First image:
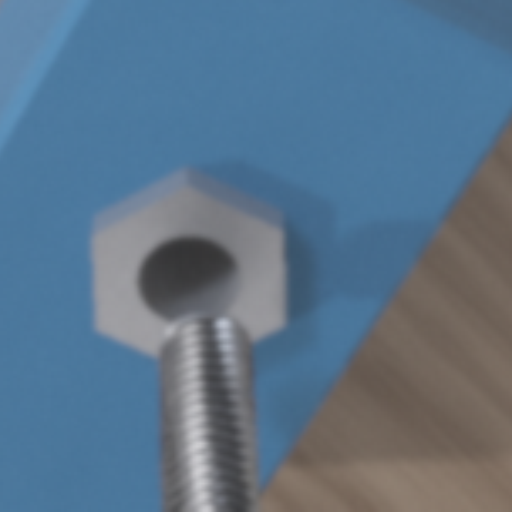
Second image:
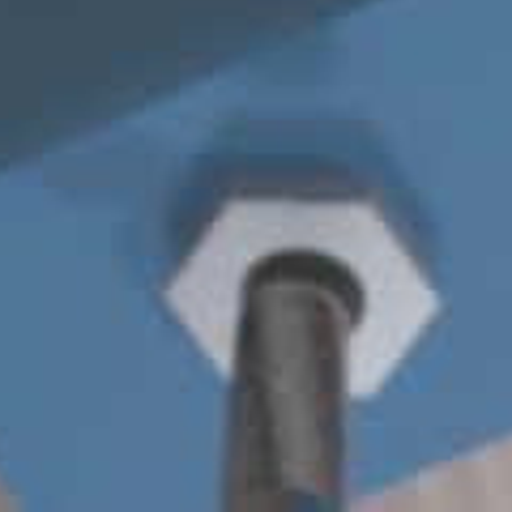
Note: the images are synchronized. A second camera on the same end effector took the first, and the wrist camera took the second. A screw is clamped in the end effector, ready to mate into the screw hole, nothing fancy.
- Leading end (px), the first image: (205, 344)
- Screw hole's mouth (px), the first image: (189, 281)
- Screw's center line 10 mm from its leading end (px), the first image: (209, 468)
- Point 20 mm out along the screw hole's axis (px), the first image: (182, 490)
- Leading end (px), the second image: (292, 329)
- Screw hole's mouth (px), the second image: (302, 299)
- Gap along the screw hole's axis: 4.4 mm
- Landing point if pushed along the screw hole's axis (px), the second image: (299, 269)
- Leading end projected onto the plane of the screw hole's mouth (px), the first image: (206, 302)
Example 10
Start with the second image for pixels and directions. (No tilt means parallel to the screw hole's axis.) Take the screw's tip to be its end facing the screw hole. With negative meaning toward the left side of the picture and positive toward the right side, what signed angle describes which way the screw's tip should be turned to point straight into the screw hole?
+1.8°
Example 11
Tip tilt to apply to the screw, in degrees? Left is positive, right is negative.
-1.8°
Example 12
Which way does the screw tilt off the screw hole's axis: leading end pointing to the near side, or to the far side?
Far side
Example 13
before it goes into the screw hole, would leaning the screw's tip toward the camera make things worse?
no
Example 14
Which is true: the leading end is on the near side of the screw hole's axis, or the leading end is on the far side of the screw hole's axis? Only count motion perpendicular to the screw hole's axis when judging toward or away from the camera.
Near side
